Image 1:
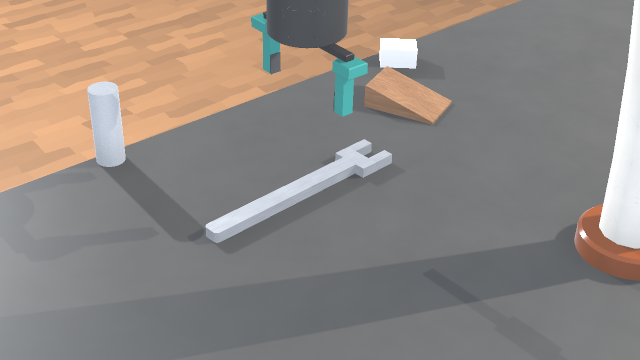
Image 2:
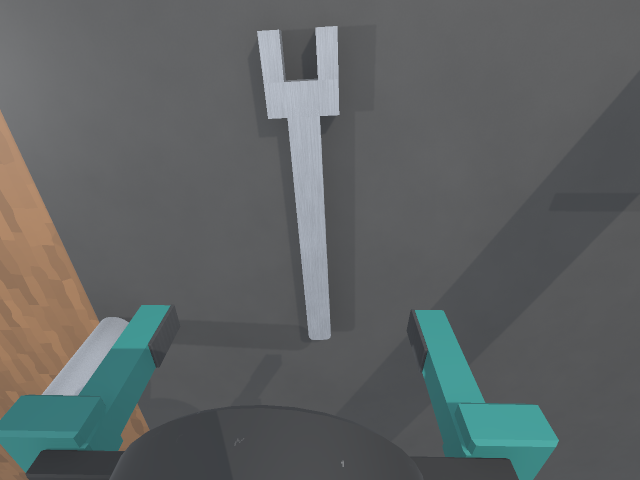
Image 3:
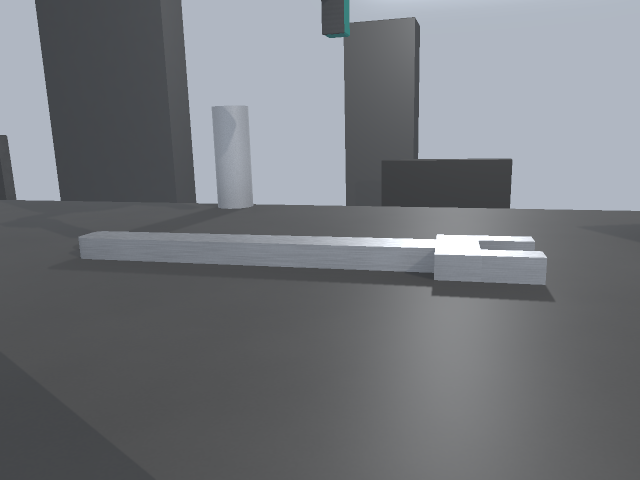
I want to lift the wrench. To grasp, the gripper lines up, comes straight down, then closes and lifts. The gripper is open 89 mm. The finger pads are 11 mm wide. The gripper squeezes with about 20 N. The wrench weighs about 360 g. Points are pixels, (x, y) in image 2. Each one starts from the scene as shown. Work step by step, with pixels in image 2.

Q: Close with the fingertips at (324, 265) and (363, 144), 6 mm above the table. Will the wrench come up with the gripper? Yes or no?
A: Way in: a finger hits the wrench at (326, 283).
Answer: No

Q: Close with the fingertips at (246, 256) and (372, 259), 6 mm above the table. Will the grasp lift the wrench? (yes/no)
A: Way in: clear.
The fingers overlap it by 4 mm from their tips.
Width at the pads: 17 mm
Once gripped, the pads press on it head-on.
Weight: about 360 g
Center of mass: (310, 206), 39 mm horizontally from the middle of where it's gripped
The pads can hold that.
Answer: yes
